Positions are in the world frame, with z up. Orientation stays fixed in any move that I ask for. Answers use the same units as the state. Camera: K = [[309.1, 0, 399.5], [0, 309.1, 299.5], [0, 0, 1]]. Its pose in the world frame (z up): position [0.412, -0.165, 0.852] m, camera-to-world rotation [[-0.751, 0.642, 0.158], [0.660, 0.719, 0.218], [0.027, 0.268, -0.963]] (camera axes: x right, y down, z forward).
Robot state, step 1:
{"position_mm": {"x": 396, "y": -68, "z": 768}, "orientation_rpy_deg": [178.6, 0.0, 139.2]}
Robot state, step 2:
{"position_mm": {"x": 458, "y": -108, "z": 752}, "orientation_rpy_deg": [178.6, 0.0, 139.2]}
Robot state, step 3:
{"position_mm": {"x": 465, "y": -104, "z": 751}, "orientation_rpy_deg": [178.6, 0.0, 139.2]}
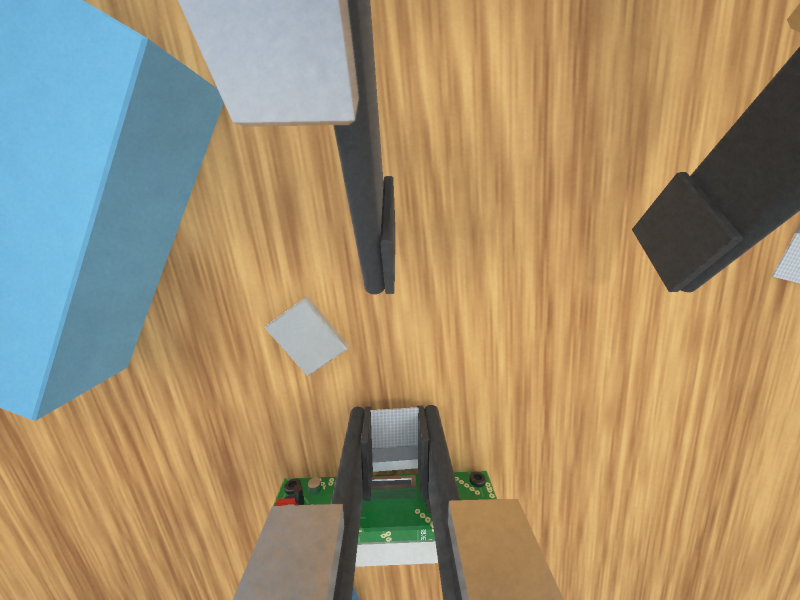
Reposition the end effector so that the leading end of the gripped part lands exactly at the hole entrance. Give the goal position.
{"x": 471, "y": -101, "z": 751}
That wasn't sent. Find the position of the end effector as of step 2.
{"x": 458, "y": -108, "z": 752}
